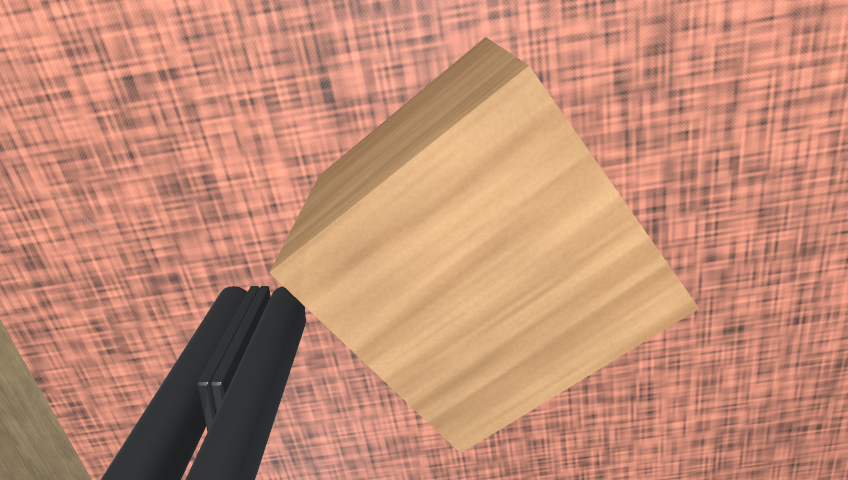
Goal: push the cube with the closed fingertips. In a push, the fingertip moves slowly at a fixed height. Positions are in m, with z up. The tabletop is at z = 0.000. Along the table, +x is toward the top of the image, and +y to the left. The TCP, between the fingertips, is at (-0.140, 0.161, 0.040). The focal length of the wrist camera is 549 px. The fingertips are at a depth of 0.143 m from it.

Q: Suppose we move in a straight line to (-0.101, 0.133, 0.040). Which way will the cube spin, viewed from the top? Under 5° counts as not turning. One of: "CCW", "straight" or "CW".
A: CW
